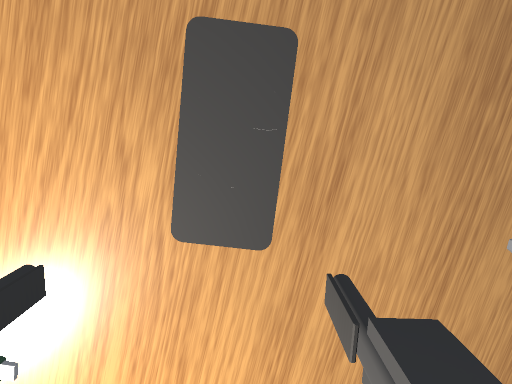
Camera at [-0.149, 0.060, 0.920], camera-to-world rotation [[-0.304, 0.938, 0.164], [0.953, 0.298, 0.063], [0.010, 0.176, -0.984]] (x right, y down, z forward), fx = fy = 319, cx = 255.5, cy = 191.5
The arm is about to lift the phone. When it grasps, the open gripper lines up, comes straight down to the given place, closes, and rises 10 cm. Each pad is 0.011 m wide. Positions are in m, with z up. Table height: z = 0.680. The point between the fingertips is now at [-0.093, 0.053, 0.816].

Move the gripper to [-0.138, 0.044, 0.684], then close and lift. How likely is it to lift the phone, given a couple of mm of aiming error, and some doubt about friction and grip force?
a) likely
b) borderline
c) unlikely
a
